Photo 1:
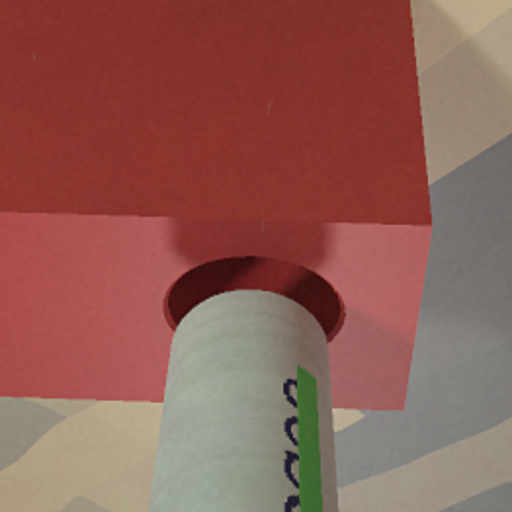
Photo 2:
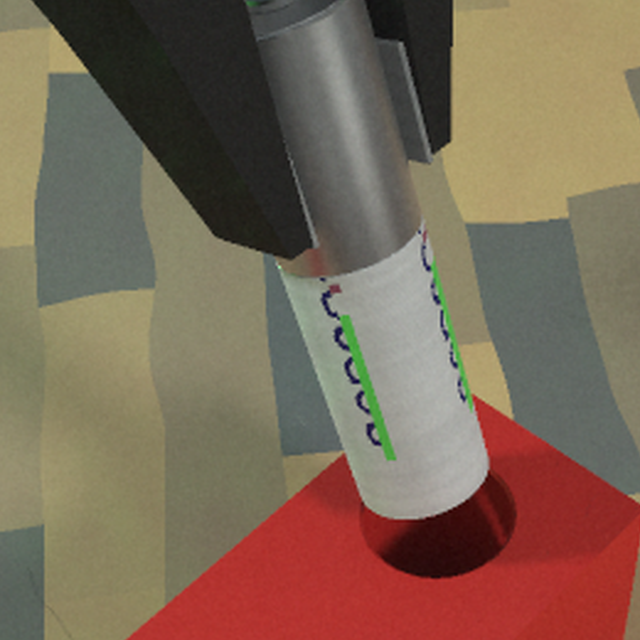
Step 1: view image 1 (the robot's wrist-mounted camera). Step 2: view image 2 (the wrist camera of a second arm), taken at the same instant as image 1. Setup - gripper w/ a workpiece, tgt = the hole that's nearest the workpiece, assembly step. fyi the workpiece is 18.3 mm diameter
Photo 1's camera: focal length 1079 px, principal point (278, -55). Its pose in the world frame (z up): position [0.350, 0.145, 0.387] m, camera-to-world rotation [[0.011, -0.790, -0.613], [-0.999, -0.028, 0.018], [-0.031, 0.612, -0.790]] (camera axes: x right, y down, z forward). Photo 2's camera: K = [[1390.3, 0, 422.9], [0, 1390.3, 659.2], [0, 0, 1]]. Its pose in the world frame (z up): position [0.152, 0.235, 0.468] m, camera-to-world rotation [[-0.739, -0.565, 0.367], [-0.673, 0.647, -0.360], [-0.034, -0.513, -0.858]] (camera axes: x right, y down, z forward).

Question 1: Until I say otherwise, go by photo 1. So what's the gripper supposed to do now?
Swing the workpiece's back end 18° away from the viewer, pivoting on its tip. Shift the workpiece 2.1 mm away from the viewer. Then push it straight in.
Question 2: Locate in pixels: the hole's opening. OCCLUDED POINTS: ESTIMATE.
(254, 312)
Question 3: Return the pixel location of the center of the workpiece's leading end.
(249, 353)
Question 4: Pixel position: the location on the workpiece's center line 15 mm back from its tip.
(246, 454)
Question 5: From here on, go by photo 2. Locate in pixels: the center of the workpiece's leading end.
(424, 477)
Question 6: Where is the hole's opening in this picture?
(437, 513)
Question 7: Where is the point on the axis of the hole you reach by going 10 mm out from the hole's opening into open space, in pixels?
(435, 469)
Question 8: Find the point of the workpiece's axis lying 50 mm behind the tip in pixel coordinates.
(317, 135)
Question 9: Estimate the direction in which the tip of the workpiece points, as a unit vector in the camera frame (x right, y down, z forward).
[0.24, 0.68, 0.69]
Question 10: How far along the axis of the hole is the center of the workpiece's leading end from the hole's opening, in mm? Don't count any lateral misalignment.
6.7 mm
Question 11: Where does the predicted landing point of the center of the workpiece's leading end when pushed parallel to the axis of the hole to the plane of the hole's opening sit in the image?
(426, 506)
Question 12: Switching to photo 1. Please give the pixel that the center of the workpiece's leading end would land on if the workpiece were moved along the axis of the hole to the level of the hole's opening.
(252, 302)
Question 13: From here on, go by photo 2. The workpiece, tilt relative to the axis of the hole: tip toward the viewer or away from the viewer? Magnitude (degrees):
Toward, 14°
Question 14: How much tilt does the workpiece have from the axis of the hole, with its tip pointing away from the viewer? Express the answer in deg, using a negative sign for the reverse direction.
-14
